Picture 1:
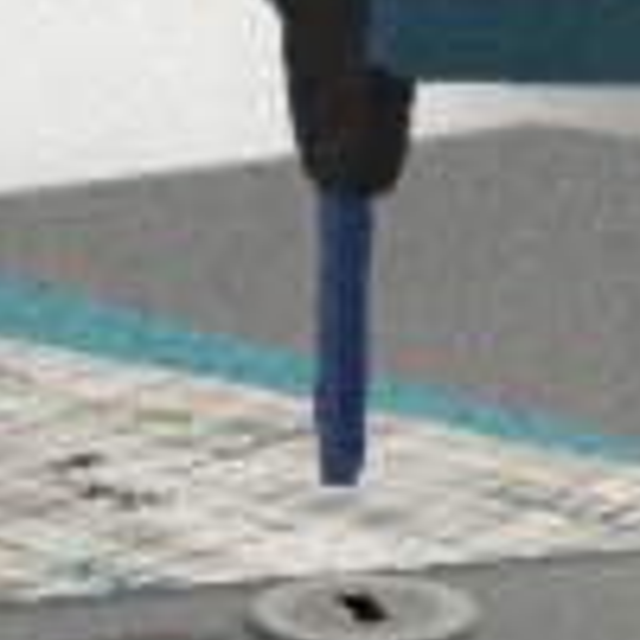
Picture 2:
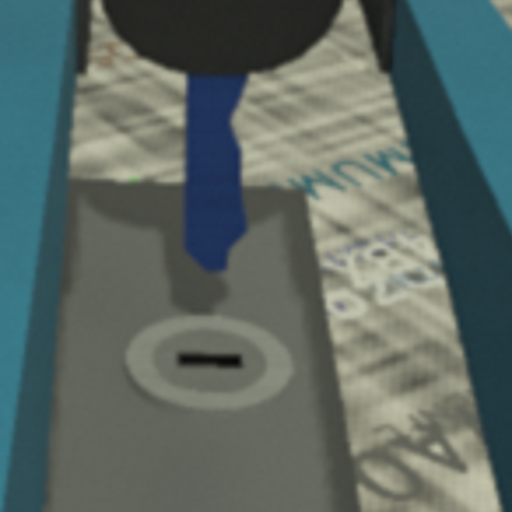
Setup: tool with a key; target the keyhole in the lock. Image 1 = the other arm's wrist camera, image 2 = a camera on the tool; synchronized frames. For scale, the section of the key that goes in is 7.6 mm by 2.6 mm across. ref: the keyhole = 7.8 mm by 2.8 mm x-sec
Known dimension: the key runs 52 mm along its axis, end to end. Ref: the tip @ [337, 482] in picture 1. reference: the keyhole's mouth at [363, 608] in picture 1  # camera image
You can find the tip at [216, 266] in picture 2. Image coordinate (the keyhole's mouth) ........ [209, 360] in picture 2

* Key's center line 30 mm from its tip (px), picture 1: [343, 129]
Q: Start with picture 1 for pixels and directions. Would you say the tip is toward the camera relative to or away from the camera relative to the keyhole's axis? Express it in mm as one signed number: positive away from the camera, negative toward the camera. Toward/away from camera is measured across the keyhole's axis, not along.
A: -1
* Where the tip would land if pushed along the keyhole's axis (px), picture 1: [336, 610]
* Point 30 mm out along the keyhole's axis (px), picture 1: [366, 266]
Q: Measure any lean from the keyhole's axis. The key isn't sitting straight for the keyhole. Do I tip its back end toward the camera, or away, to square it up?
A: Away
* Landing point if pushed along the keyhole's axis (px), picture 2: [209, 349]
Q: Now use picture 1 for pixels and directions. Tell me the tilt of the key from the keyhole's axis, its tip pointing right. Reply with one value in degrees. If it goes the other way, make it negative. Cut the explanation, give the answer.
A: -0.8
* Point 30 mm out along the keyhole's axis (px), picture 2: [228, 134]
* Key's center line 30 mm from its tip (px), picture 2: [221, 27]
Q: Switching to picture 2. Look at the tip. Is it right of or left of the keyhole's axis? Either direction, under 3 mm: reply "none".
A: none
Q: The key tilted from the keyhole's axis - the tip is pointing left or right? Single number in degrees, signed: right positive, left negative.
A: 3.0
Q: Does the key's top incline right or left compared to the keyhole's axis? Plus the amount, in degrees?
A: Left, 3.0°
